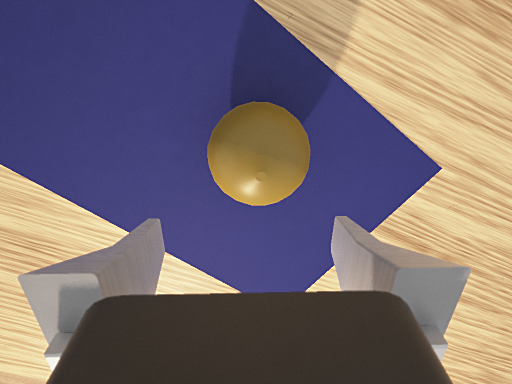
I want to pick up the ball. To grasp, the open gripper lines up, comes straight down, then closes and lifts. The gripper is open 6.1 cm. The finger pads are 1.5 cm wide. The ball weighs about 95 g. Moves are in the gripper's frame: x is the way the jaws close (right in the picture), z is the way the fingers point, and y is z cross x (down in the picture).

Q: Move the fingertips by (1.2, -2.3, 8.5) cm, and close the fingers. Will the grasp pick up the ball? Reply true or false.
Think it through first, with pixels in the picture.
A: Open fingertips: (213, 111) and (321, 110)
Their height above the table: 5.2 cm
Way in: clear.
The fingers overlap it by 0.2 cm from their tips.
They only catch its edge, so the first finger pushes it aside.
Answer: false
